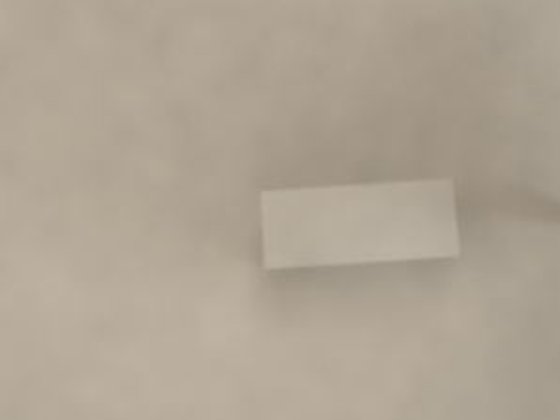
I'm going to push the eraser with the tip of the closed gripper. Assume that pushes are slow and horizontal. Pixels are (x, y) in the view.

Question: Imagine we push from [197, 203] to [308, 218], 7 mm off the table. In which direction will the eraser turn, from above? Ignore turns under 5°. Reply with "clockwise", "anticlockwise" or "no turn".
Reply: no turn
